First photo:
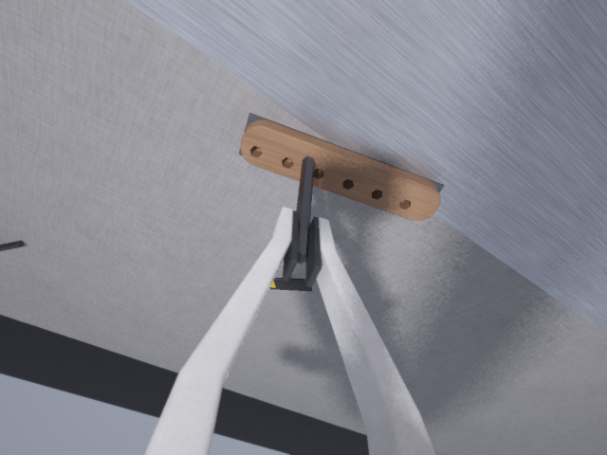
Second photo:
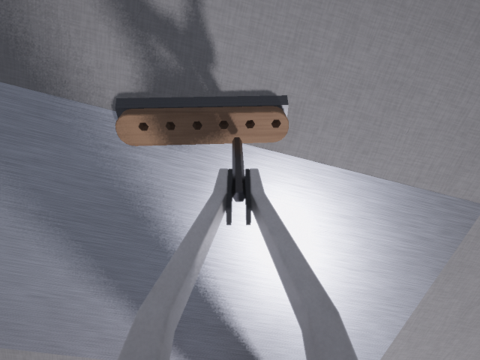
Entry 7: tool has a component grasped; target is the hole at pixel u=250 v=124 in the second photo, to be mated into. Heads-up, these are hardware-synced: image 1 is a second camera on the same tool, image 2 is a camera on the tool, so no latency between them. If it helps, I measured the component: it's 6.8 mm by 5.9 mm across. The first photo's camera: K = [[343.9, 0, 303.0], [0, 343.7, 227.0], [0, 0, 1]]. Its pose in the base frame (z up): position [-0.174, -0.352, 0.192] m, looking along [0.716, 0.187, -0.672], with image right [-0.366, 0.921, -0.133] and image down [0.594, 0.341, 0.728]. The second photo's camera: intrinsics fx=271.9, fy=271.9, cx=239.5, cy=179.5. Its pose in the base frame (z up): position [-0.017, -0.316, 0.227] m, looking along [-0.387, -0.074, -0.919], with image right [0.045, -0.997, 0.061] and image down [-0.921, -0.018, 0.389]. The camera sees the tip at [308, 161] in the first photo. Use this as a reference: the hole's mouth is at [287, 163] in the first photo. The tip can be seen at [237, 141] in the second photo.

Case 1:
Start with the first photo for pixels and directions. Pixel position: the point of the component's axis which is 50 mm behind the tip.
[302, 222]
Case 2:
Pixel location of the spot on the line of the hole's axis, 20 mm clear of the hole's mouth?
[283, 179]
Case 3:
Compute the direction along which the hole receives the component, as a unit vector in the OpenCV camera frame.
[0.06, -0.58, 0.82]
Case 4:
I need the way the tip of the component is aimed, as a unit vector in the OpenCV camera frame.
[0.06, -0.66, 0.75]
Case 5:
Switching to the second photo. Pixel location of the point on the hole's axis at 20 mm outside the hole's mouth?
[253, 137]
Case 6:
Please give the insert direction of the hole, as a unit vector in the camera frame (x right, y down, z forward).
[-0.06, -0.58, 0.81]
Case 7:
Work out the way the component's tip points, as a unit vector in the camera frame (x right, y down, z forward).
[-0.03, -0.49, 0.87]
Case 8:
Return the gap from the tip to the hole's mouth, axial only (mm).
8 mm
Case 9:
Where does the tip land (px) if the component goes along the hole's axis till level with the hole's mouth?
[236, 136]
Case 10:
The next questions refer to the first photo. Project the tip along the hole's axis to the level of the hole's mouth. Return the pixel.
[309, 155]
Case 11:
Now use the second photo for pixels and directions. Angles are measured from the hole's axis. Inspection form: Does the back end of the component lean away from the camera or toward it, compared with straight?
The back end leans 6° toward the camera.
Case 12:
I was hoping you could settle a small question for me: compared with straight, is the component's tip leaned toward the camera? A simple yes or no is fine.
No
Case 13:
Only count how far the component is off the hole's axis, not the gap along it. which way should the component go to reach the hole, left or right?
right
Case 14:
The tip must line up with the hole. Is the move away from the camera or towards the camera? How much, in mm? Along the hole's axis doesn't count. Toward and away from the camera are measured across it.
Towards, 7 mm
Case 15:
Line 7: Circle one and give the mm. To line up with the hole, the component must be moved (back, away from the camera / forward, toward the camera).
Forward, toward the camera, 7 mm
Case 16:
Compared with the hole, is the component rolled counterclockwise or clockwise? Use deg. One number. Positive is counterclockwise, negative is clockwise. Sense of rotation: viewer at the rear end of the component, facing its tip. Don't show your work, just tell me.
0
